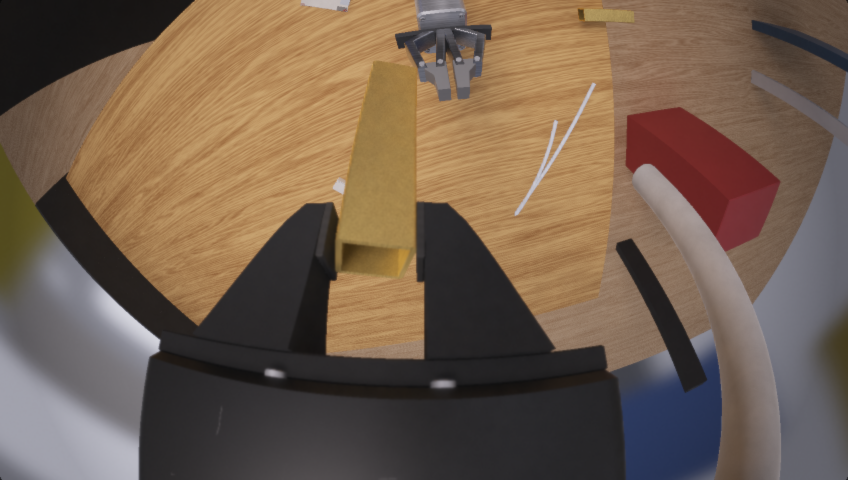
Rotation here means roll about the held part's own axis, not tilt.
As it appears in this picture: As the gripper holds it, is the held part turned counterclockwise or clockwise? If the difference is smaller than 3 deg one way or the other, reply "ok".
clockwise
